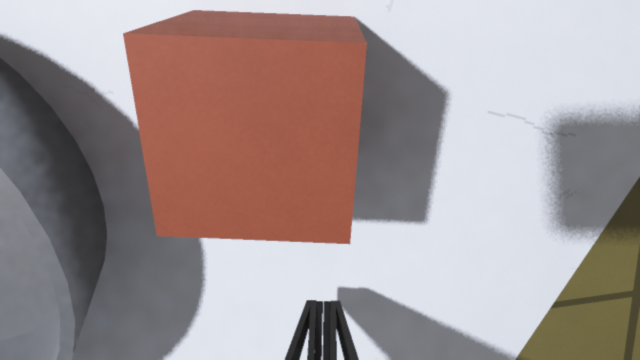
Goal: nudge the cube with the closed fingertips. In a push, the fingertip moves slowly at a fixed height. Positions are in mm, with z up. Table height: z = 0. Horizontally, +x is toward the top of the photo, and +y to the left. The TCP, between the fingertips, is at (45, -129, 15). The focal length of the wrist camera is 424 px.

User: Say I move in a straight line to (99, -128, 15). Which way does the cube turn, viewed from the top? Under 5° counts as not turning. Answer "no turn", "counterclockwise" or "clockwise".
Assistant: counterclockwise

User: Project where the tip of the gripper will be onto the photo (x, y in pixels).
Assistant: (321, 138)

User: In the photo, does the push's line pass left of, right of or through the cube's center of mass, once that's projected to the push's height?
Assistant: Right of it

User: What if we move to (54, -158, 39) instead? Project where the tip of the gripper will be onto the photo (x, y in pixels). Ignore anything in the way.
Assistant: (446, 359)

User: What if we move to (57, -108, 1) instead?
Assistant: (256, 246)
